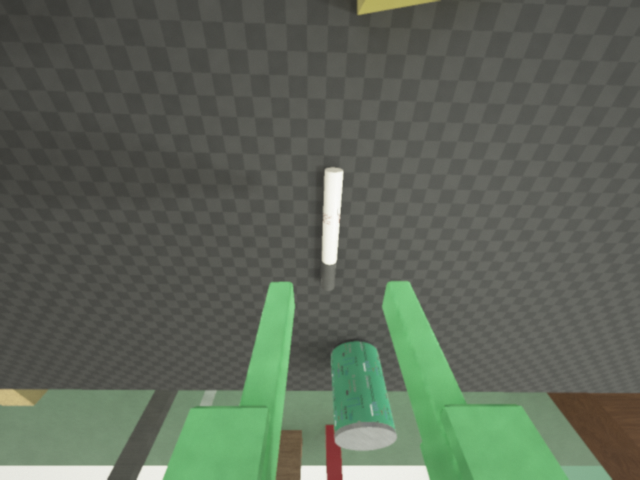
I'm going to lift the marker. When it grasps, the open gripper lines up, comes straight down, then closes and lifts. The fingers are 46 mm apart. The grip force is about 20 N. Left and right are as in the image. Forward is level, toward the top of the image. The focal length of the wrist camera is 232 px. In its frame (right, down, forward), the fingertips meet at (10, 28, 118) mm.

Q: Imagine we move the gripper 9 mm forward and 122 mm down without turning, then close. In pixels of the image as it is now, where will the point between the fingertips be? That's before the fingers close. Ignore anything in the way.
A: (329, 190)

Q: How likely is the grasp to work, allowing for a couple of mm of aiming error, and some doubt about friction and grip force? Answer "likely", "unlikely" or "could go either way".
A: could go either way

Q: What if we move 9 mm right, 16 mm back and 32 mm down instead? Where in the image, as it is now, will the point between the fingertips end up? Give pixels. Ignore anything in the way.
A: (348, 276)

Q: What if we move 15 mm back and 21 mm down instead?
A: (335, 287)

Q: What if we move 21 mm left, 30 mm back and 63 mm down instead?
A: (305, 263)

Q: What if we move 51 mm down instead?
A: (333, 240)
